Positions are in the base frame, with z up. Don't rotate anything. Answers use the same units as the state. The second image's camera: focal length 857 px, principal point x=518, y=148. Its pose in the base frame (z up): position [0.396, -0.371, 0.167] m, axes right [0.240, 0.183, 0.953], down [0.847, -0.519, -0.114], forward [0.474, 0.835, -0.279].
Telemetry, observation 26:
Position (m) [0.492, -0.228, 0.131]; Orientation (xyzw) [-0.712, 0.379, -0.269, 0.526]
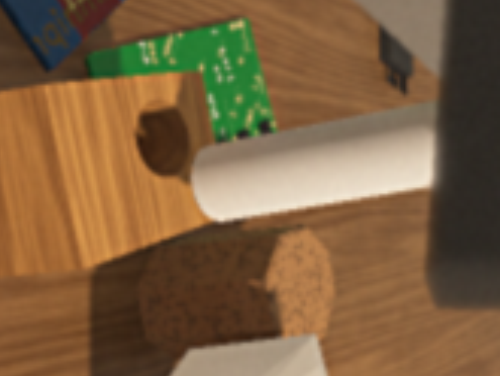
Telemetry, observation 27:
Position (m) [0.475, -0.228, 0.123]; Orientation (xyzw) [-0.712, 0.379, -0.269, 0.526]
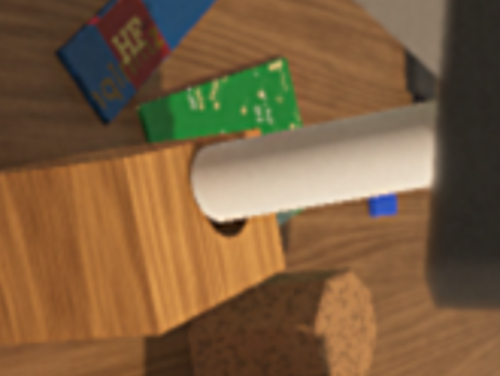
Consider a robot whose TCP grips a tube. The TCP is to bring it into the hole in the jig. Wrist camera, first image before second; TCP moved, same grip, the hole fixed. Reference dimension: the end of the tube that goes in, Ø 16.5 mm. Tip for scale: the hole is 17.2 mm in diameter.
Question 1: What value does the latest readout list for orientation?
[-0.712, 0.379, -0.269, 0.526]
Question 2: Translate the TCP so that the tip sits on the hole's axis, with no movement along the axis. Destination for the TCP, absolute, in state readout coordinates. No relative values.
[0.481, -0.225, 0.123]
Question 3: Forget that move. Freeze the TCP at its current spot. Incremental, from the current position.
[0.000, 0.000, 0.000]
